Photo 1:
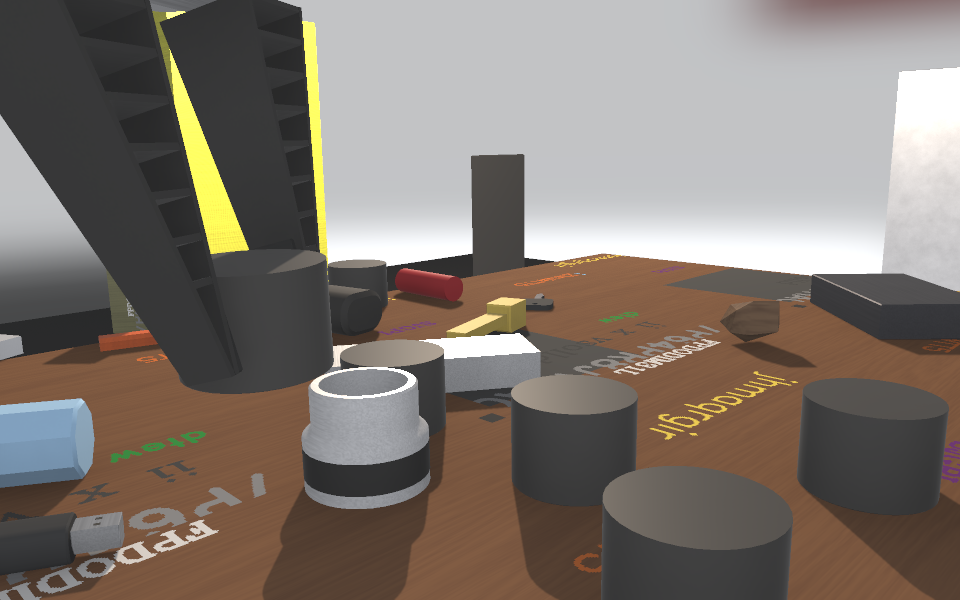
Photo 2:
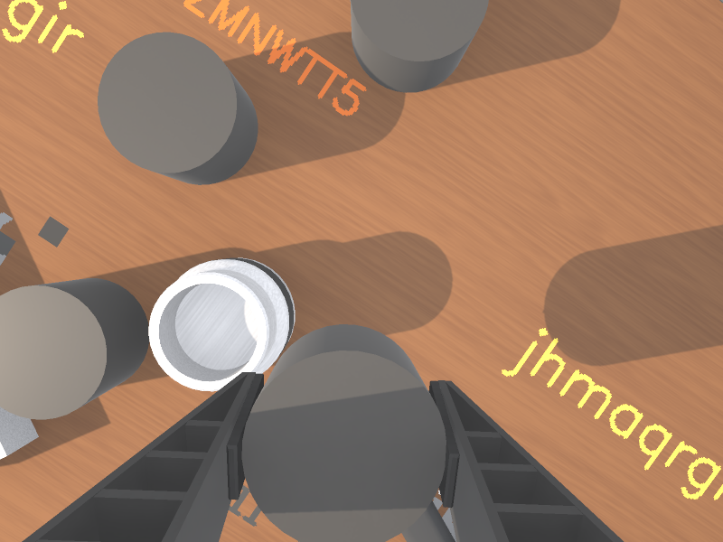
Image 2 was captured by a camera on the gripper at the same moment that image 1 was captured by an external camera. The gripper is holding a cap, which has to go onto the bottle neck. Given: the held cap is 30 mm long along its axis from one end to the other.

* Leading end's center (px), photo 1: (258, 368)
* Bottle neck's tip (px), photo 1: (363, 381)
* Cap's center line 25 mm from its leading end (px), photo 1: (249, 279)
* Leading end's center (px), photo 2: (344, 401)
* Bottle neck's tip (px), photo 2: (208, 332)
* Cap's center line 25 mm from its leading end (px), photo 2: (345, 441)
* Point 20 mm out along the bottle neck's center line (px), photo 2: (182, 347)
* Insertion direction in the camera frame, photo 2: [-0.01, -0.05, 1.00]
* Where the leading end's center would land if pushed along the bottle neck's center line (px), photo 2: (346, 383)
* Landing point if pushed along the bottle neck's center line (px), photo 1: (262, 422)

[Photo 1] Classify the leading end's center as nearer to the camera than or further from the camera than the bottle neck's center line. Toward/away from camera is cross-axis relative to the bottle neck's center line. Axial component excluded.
Nearer

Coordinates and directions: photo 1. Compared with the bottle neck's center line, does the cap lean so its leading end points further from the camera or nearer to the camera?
Further

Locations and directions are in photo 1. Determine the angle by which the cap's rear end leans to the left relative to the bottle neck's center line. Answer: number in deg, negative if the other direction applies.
1
